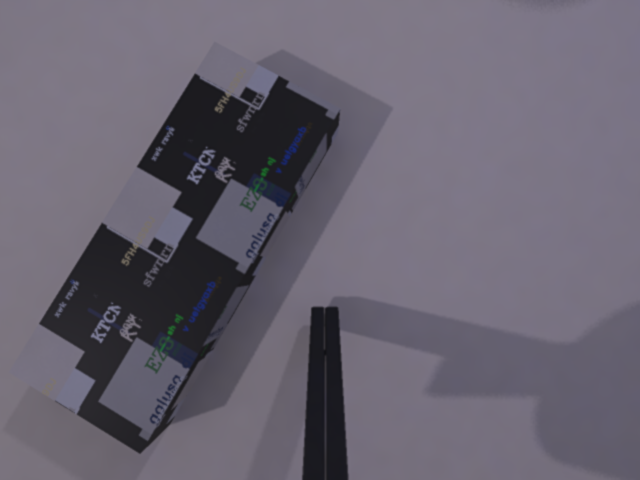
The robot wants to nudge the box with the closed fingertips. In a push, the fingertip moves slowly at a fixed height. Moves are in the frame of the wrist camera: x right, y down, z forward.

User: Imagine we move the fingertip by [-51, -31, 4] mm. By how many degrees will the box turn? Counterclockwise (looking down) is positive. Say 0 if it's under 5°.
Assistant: 0

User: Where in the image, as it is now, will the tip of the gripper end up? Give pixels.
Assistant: [213, 246]

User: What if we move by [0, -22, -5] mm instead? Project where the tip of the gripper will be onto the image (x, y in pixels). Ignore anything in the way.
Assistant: [325, 267]

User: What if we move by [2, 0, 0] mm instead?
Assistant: [330, 315]
